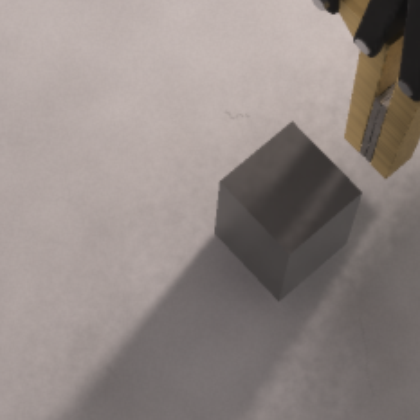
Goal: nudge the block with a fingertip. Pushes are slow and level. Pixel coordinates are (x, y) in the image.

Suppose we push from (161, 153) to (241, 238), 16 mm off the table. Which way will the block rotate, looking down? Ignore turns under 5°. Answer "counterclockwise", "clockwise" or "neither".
counterclockwise
